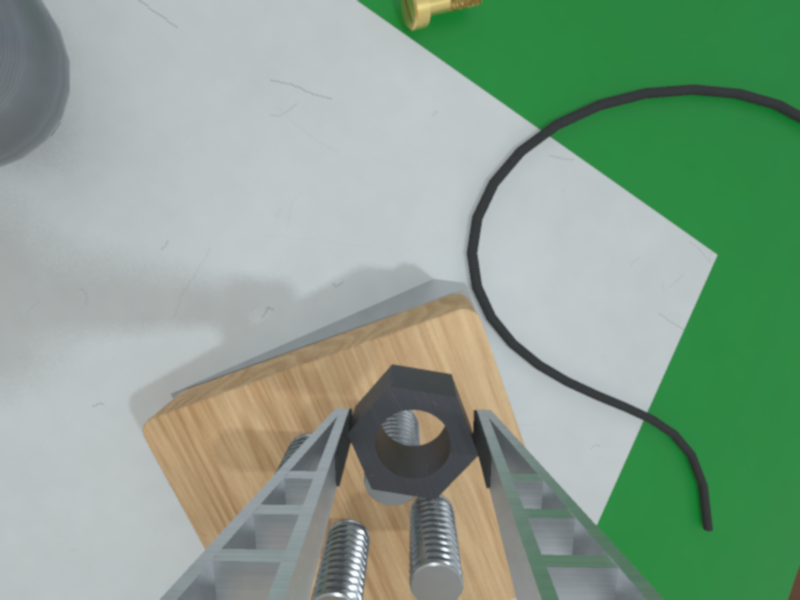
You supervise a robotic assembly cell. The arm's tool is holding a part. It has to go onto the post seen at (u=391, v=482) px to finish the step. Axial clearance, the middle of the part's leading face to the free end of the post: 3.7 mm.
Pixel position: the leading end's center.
[413, 415]
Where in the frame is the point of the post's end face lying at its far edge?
[391, 505]
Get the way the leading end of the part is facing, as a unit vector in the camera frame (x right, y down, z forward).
[0.03, -0.22, 0.97]
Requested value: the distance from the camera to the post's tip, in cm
13.0 cm
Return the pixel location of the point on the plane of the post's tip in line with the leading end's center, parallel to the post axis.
[413, 408]
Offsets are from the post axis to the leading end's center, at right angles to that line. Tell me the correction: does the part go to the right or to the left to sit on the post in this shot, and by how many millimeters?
To the left, 4.8 millimeters
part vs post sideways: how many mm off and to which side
4.8 mm, right
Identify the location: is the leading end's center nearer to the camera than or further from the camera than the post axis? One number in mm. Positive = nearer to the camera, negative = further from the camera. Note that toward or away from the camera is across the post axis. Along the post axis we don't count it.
21.9
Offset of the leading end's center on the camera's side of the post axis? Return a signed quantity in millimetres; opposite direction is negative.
21.9
